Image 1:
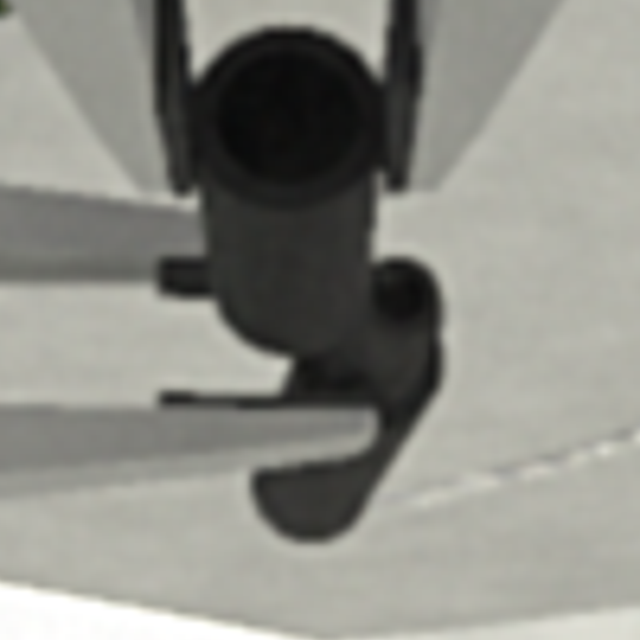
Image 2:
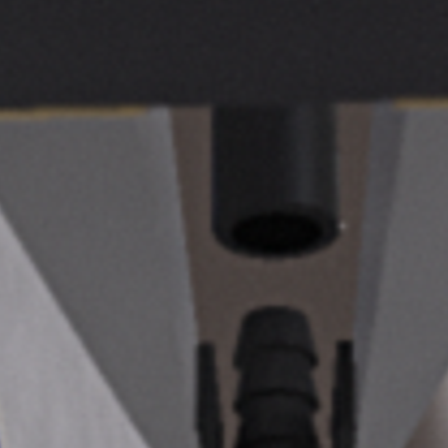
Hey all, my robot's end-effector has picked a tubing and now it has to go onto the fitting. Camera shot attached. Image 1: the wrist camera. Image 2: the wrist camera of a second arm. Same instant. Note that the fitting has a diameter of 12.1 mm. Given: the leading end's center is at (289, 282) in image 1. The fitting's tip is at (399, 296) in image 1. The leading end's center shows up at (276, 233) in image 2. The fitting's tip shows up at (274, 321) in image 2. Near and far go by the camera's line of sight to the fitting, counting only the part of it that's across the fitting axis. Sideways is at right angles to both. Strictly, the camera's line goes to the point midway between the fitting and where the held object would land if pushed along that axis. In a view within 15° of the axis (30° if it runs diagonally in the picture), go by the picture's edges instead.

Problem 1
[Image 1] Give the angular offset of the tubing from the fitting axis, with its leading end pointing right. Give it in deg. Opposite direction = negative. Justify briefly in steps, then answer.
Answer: Leading end at (289, 282)
30 mm back along its center line: (288, 191)
If it were straight, that would be at (316, 191)
The difference has a component of 26.0 px left
At about 10.57 px/mm, that's 26.0 / 10.57 = 2.5 mm
Its rear end leans asin(2.5 / 30) = 5° that way, so its leading end points right
Answer: 5
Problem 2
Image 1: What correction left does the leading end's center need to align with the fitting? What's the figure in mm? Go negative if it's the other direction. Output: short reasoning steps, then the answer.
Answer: Leading end at (289, 282), fitting at (399, 296)
Gap along the axis ≈ 6.3 mm
Pushed straight on, it lands at (284, 298)
Its miss has a component of 106.4 px left
Scale that way ≈ 9.04 px/mm
Offset = 106.4 / 9.04 = 11.8 mm
Answer: -11.8
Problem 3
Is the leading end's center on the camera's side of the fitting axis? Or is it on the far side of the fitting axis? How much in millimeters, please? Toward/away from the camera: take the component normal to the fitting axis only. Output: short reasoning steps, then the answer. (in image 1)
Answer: Image 1: leading end at (289, 282), fitting at (399, 296)
Image 2: leading end at (276, 233), fitting at (274, 321)
Let g be the gap along the axis, d the offset away from image 1's camera, and s the offset to the right in image 1
s ≈ -11.8 mm
In image 1 it looks -3.7 mm out along the axis: 0.31 g + 0.95 d + 0.08 s = -3.7
In image 2 it looks 11.5 mm out along the axis: 0.89 g - 0.16 d - 0.42 s = 11.5
Solving: g = 6.5 mm, d = -5.0 mm
Answer: 5.0 mm to the camera's side
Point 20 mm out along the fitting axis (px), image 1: (426, 241)
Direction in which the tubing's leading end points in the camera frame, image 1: [0.05, 0.30, 0.95]
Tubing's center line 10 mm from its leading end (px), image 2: (275, 164)
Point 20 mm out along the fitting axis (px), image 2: (272, 195)
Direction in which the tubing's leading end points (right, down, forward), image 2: [0.01, 0.98, -0.20]
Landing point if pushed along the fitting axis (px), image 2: (277, 276)
